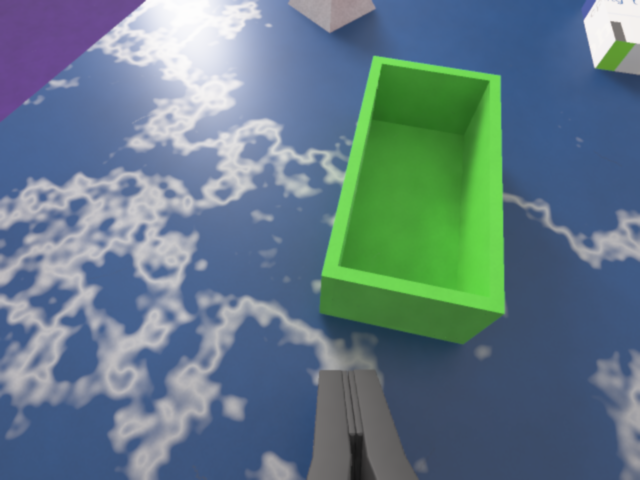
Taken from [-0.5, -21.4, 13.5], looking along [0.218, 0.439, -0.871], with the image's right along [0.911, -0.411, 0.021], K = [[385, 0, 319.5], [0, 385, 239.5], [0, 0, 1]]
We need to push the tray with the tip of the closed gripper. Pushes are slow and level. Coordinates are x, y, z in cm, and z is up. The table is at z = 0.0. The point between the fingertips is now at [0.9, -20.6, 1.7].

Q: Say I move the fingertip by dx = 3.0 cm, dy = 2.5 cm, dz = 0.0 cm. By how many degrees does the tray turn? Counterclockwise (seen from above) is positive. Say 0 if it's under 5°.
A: 0
